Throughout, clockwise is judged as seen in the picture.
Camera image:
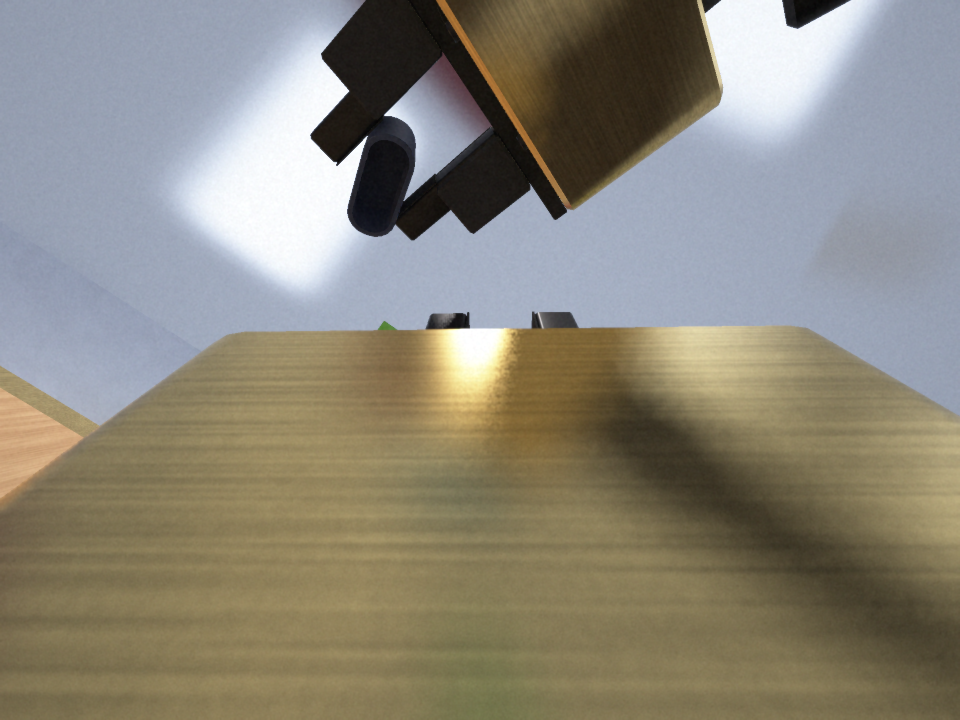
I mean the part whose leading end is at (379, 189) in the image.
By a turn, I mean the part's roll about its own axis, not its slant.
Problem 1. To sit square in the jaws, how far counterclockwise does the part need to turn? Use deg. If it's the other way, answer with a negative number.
-27
